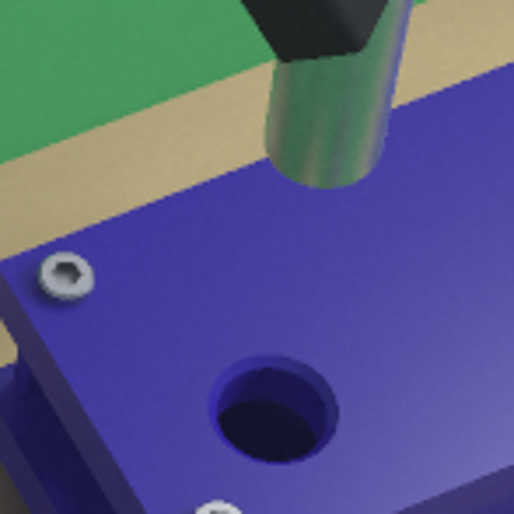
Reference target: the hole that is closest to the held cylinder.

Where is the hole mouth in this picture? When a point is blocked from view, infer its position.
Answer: (273, 409)
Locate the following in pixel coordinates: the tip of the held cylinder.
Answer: (322, 144)
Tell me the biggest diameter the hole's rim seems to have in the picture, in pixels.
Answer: 112 px
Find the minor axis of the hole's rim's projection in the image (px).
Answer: 93 px
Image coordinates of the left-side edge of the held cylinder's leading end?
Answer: (272, 133)
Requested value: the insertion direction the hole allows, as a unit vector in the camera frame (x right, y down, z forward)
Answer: [0.01, 0.46, 0.89]
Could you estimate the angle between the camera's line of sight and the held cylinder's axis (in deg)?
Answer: 37°
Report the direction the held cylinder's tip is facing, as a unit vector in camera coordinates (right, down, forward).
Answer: [0.07, 0.46, 0.88]
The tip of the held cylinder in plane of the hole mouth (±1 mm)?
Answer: no
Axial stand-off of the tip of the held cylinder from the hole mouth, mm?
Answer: 43.8 mm
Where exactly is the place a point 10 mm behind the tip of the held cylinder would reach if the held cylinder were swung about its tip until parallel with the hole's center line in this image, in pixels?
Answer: (340, 81)
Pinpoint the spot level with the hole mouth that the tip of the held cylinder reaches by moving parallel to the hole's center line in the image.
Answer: (252, 390)
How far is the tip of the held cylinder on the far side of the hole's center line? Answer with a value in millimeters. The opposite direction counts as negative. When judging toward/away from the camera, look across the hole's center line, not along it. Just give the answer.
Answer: 1.7
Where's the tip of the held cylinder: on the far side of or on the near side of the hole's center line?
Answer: far side
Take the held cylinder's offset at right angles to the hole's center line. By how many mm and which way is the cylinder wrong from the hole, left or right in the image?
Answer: 2.6 mm left
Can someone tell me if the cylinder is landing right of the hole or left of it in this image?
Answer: It's landing left of it.
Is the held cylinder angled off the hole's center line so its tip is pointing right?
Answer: yes
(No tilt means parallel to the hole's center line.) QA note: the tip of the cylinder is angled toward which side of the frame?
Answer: Right
